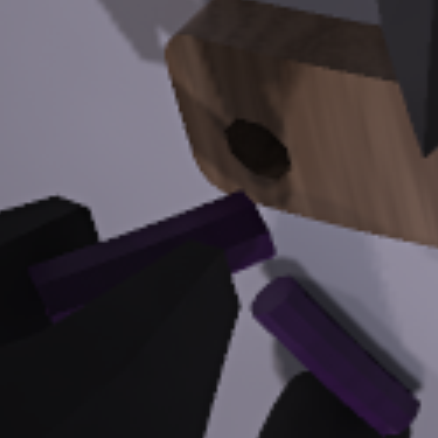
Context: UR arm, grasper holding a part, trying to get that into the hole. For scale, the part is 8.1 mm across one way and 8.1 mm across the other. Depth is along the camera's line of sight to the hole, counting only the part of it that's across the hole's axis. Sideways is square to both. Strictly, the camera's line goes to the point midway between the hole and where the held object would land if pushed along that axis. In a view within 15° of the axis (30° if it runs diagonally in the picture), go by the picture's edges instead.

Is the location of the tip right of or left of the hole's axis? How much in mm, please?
Right, 4.6 mm
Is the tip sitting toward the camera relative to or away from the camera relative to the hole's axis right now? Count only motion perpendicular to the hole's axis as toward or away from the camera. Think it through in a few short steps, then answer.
Tip at (256, 224), hole at (257, 150)
Gap along the axis ≈ 4.8 mm
Pushed straight in, it lands at (274, 198)
Its miss has a component of 28.2 px away from the camera
Scale that way ≈ 4.91 px/mm
Offset = 28.2 / 4.91 = 5.7 mm
Final answer: Away
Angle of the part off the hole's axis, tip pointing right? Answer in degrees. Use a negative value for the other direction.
+29
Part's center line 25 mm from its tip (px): (63, 298)
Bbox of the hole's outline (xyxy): [225, 119, 291, 179]
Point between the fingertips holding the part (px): (147, 247)
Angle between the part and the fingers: 35°
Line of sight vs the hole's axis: 52°
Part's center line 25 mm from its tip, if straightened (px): (154, 378)
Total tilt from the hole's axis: 35°
